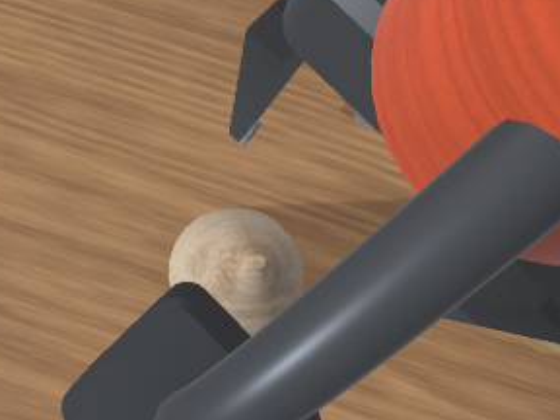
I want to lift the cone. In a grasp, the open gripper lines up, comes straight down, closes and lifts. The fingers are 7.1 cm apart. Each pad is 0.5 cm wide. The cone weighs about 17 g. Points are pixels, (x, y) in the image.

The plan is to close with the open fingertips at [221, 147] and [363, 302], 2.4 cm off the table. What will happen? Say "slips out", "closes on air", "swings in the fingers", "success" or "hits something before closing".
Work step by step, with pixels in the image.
Way in: clear.
Between the pads: nothing. They close 0.7 cm to the side of it.
Answer: closes on air
